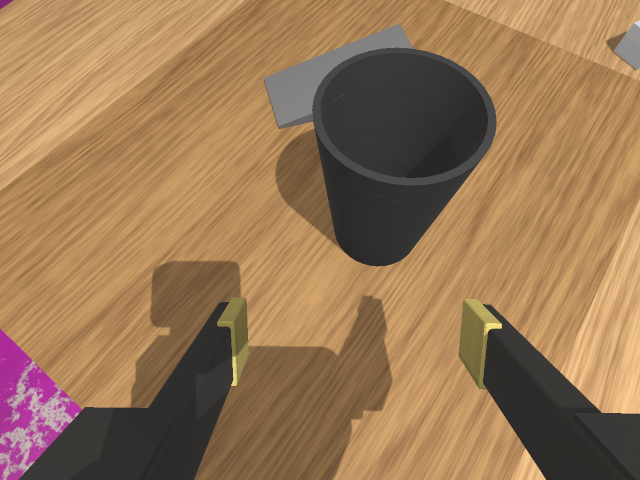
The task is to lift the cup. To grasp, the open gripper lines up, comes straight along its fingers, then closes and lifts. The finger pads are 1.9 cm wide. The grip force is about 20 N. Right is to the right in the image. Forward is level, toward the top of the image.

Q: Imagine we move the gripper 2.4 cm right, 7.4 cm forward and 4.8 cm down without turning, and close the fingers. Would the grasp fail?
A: No.
